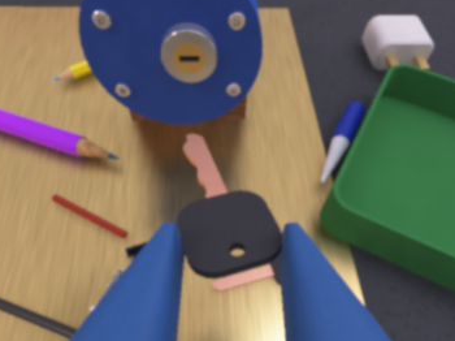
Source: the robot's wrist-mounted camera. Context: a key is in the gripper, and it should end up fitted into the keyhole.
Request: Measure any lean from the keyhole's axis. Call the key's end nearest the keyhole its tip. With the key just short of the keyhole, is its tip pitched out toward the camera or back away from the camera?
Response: Back away from the camera
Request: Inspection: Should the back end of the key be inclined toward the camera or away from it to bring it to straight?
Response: The back end should be inclined 13.4° away from the camera.
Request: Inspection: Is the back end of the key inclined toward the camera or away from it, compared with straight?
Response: The back end is inclined 13.4° toward the camera.
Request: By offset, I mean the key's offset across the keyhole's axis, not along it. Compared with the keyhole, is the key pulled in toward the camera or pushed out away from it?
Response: Pulled in
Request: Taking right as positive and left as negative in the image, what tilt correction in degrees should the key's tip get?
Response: 12.8°
